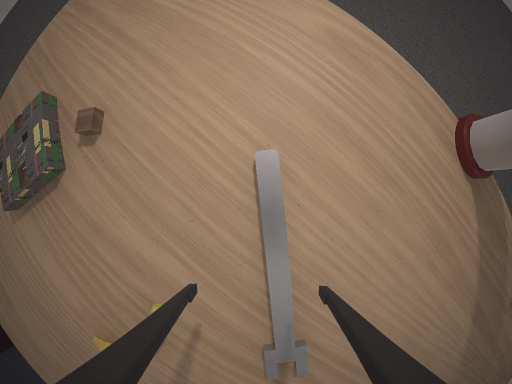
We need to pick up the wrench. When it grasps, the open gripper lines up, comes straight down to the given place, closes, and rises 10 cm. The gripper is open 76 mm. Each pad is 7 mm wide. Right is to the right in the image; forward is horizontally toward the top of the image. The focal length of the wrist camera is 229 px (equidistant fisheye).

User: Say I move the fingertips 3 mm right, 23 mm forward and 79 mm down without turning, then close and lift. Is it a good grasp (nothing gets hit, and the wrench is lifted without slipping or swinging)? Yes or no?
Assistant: No
